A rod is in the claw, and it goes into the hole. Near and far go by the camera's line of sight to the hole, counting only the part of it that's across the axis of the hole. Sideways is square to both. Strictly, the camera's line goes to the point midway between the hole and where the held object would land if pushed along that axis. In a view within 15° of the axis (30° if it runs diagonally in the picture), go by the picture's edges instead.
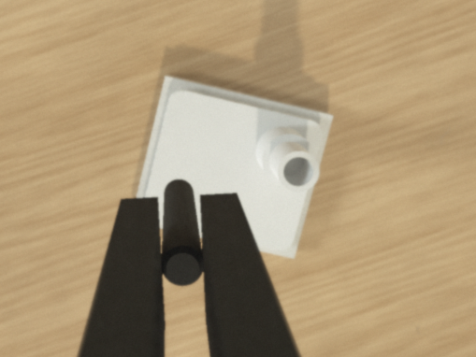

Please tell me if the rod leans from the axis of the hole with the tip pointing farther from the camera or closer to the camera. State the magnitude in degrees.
0 degrees
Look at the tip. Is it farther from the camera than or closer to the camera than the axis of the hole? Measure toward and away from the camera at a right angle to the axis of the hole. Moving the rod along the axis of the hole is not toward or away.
closer
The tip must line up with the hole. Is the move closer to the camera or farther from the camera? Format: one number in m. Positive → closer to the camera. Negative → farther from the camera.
-0.013
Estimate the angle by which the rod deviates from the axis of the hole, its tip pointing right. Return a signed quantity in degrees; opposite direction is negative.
0
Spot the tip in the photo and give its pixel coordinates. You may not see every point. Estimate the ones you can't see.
(178, 192)
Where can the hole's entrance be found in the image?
(298, 171)
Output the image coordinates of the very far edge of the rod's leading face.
(183, 201)
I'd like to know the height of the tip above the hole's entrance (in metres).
0.015
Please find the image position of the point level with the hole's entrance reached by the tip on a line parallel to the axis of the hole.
(177, 168)
